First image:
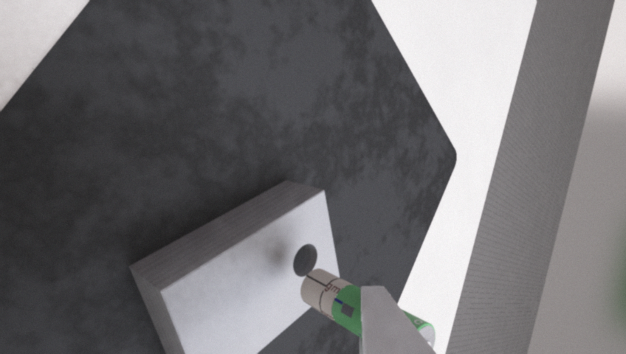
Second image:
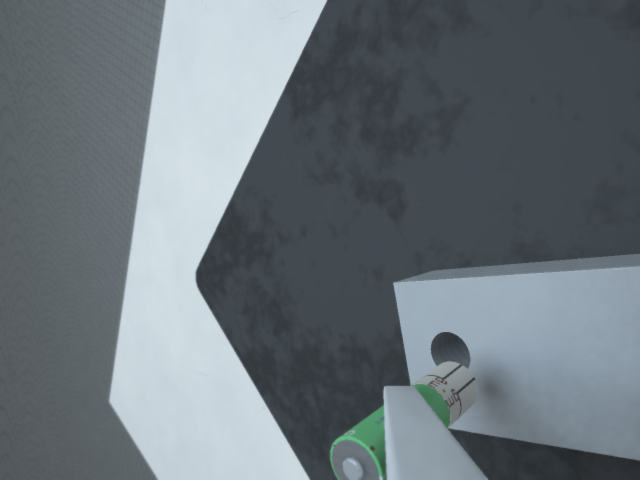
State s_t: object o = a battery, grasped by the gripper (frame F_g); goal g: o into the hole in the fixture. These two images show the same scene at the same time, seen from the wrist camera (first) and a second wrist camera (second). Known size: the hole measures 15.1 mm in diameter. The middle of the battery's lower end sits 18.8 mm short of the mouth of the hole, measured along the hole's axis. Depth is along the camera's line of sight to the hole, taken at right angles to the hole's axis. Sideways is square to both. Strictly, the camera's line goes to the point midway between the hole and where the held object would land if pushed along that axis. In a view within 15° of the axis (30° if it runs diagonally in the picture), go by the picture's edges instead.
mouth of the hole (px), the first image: (305, 260)
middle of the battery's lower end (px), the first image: (314, 285)
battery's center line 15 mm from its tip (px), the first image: (340, 300)
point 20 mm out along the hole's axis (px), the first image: (339, 275)
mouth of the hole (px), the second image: (449, 354)
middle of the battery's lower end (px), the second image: (455, 384)
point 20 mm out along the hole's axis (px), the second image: (414, 372)
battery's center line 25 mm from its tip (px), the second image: (412, 420)
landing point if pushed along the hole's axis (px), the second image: (487, 365)
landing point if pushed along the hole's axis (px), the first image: (282, 270)
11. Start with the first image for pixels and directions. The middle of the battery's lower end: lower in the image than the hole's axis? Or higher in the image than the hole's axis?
lower
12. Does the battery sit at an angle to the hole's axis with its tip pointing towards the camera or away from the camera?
away
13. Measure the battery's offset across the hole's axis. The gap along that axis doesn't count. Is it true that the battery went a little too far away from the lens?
No
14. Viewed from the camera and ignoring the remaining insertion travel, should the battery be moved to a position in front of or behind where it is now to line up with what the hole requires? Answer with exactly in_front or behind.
behind
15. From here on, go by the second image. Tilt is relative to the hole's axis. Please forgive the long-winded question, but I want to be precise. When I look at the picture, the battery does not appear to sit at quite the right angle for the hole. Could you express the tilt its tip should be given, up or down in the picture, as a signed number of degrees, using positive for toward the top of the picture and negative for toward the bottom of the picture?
-4.7°
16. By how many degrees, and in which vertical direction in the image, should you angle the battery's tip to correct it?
4.7° down
